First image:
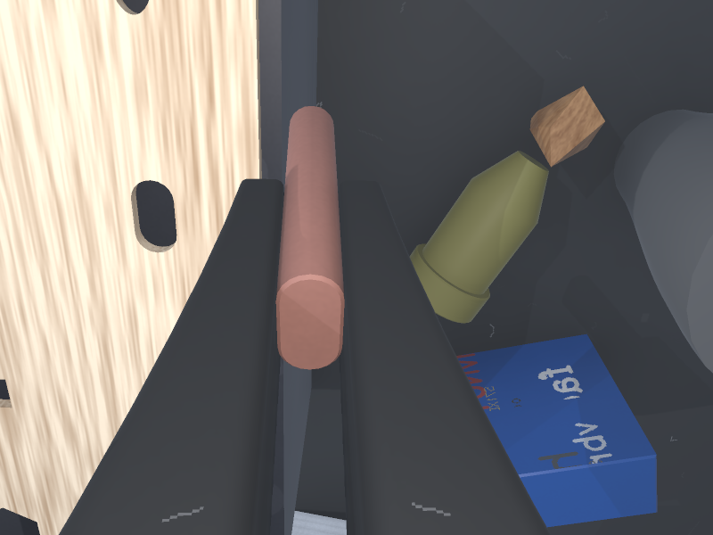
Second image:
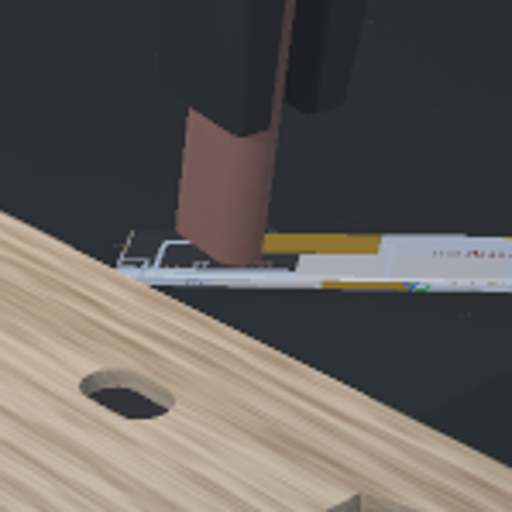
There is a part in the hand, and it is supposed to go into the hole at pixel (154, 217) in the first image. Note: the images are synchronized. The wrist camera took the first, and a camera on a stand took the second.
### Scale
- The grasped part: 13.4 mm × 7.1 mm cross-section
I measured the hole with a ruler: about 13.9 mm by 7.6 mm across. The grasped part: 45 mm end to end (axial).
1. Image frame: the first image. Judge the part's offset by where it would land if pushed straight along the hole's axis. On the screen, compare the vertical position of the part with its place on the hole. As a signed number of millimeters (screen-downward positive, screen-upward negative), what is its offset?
-14.5 mm
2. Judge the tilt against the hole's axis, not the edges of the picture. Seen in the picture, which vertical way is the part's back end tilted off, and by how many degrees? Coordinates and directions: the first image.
Down, 10°
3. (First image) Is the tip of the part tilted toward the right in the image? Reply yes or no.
no
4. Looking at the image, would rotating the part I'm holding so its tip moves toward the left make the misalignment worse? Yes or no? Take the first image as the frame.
Yes
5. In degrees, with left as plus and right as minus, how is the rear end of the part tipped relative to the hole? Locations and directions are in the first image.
-4°
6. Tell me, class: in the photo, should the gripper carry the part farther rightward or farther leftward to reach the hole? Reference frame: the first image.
It should carry it farther leftward.
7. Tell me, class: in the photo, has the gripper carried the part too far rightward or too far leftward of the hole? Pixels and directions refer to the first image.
It has carried it too far rightward.
